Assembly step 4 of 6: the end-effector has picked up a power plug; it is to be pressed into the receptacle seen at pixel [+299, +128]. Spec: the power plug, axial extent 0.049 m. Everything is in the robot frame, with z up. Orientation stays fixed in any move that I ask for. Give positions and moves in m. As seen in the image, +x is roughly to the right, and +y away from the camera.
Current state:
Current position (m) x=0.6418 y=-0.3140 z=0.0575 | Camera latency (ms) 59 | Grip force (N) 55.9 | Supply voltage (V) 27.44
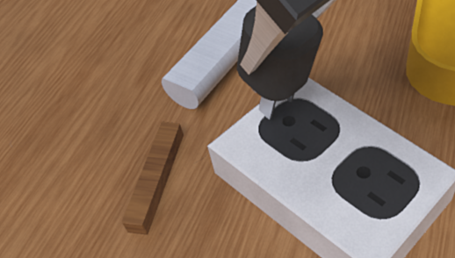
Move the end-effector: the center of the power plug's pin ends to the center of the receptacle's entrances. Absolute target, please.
x=0.6546 y=-0.3270 z=0.0519
